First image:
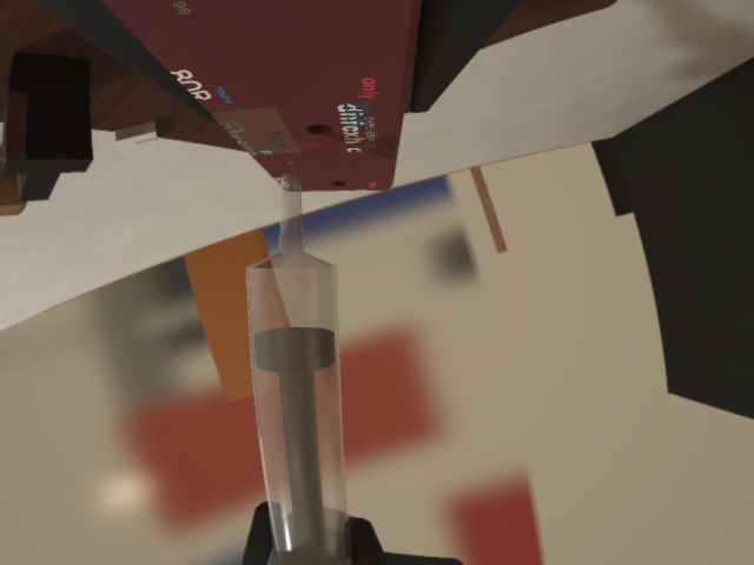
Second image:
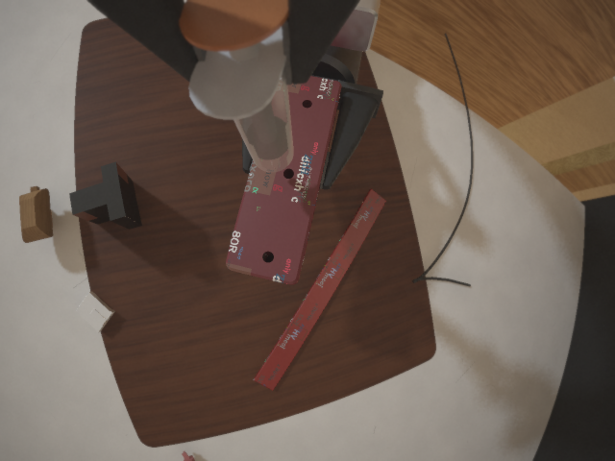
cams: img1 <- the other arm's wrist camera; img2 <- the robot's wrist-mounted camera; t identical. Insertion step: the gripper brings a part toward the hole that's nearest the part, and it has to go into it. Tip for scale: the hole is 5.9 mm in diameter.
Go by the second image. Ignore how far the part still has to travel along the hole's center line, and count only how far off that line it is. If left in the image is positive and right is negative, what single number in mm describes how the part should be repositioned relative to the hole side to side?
-5.6 mm

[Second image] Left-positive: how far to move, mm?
-5.6 mm

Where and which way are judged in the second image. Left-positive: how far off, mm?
5.6 mm

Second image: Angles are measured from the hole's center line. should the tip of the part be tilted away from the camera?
no

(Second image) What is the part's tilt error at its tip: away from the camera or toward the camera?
The tip is off by 4° away from the camera.

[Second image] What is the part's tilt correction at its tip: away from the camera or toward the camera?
The tip needs 4° toward the camera.

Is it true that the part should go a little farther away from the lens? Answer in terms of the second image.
No

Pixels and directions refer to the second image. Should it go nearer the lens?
Yes
